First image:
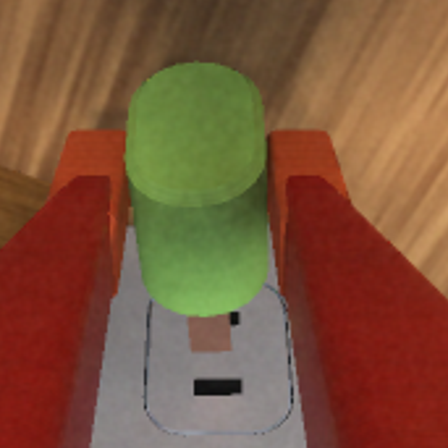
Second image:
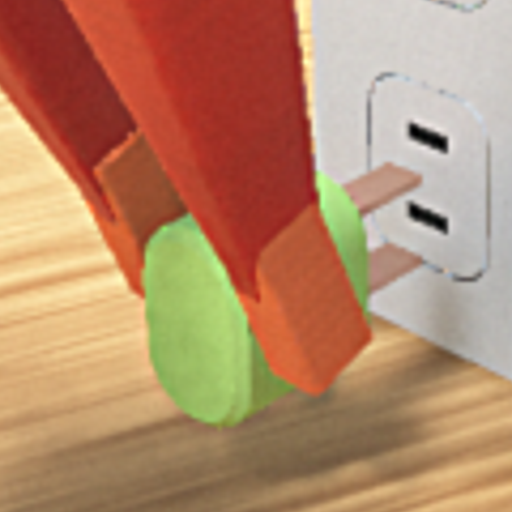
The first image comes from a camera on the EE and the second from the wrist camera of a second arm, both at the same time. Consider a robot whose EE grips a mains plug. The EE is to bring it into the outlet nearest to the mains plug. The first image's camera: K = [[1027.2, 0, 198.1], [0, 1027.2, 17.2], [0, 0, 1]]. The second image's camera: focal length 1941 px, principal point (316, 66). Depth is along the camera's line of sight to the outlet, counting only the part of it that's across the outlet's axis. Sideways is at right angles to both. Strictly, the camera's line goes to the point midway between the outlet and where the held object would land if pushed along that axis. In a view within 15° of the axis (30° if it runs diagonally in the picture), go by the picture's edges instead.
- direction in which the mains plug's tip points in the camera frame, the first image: [0.06, 0.79, 0.61]
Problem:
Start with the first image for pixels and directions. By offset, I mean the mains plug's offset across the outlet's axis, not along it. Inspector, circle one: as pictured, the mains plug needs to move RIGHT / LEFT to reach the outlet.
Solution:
Right
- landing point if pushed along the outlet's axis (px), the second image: (432, 199)
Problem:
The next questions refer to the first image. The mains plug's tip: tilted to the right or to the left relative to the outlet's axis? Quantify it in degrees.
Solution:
right, 2°
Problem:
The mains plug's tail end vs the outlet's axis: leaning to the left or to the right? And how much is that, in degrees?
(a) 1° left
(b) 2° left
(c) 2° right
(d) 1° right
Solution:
b
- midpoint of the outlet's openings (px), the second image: (427, 177)
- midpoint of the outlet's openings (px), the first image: (217, 351)
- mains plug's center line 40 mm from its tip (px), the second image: (201, 325)
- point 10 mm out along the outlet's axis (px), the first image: (216, 313)
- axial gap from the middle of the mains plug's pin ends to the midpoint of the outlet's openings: 5.3 mm
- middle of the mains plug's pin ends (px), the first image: (210, 315)
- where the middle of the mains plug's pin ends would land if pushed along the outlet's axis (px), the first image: (211, 335)
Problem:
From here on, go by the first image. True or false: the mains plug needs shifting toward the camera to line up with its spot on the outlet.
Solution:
True
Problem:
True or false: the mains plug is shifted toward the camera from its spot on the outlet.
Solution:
False
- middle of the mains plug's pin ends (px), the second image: (407, 212)
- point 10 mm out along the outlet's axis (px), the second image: (378, 202)
